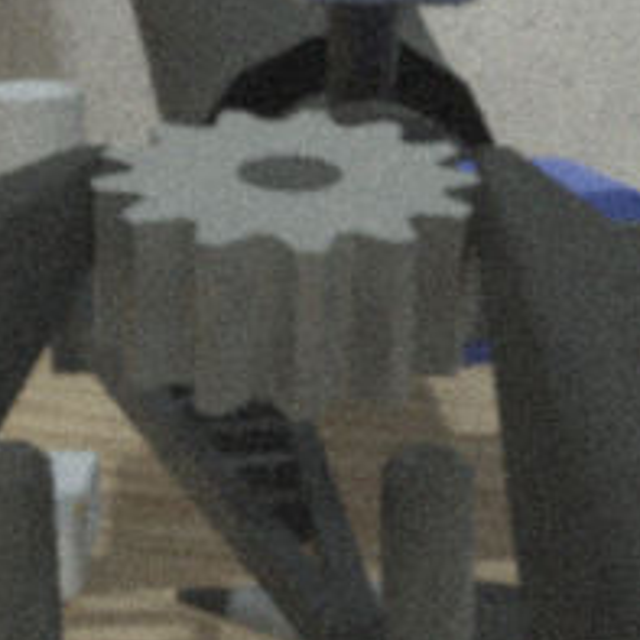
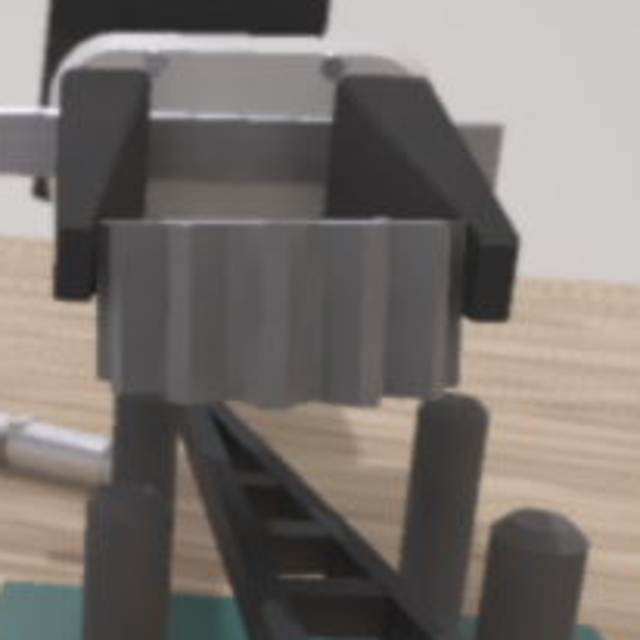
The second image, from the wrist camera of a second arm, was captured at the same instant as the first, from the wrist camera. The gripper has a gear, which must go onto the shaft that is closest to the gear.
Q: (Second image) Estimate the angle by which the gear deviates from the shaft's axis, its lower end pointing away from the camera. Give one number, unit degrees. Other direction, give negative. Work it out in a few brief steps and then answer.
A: If it were straight, the gear would be seen about 74° from end-on
It's seen about 82° from end-on
Its back end leans 82 - 74 = 8° away from the camera, so its lower end points toward the camera
So: -8

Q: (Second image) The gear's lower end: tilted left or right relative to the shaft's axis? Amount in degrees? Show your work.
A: Lower end at [271, 379]
10 mm back along its center line: [274, 279]
If it were straight, that would be at [280, 281]
The difference has a component of 5.2 px left
At about 10.36 px/mm, that's 5.2 / 10.36 = 0.5 mm
Its back end leans asin(0.5 / 10) = 3° that way, so its lower end points right
So: 3° right

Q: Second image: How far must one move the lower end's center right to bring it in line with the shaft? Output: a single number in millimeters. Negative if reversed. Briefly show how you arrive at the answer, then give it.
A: Lower end at [271, 379], shaft at [130, 492]
Gap along the axis ≈ 13.0 mm
Pushed straight on, it lands at [262, 499]
Its miss has a component of 131.7 px right
Scale that way ≈ 9.71 px/mm
Offset = 131.7 / 9.71 = 13.6 mm
So: -13.6

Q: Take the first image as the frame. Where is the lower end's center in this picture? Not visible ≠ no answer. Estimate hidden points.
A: [285, 327]

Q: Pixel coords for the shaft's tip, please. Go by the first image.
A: [428, 454]

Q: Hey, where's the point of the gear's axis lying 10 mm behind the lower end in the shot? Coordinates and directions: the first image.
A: [288, 230]

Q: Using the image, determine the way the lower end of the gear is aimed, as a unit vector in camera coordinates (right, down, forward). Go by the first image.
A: [-0.04, 0.92, 0.38]

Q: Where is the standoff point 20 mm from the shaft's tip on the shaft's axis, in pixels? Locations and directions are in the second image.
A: [139, 305]

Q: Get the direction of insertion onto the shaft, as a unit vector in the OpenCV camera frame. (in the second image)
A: [-0.02, 0.96, 0.29]

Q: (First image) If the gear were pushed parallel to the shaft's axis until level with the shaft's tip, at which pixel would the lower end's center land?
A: [287, 455]
